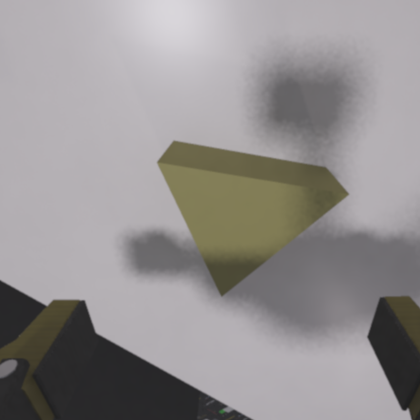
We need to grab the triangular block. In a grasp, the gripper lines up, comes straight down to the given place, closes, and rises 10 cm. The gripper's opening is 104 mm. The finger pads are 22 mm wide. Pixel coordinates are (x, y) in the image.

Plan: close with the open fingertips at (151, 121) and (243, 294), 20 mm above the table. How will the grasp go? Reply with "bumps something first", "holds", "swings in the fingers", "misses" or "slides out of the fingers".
holds
